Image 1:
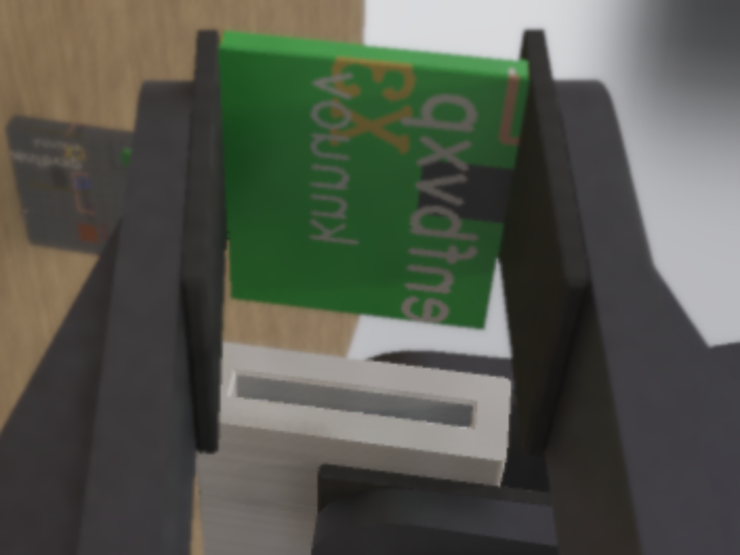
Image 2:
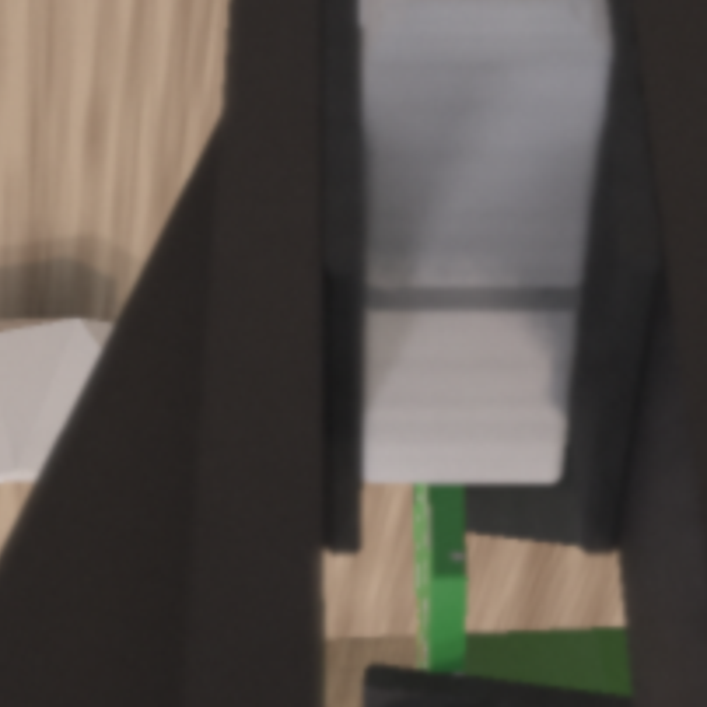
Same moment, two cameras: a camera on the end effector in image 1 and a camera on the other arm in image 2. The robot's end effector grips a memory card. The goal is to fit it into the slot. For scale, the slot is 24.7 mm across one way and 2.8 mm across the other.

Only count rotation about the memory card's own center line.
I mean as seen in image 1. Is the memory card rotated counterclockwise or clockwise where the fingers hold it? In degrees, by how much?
Clockwise, 8.8°
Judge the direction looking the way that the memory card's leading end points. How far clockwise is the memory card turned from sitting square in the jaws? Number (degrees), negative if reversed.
8.8
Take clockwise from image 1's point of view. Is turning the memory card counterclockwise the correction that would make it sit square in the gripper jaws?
Yes
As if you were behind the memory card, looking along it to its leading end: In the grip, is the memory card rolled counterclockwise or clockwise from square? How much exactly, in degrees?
Clockwise, 8.8°
